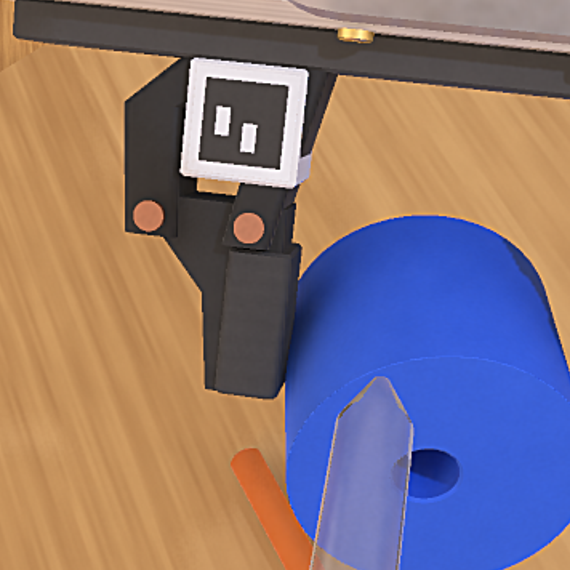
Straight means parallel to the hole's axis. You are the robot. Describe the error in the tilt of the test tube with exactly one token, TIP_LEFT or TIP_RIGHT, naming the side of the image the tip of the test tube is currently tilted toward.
TIP_RIGHT

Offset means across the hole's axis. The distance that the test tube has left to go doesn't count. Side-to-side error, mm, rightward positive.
-4.4 mm

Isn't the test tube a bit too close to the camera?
Yes
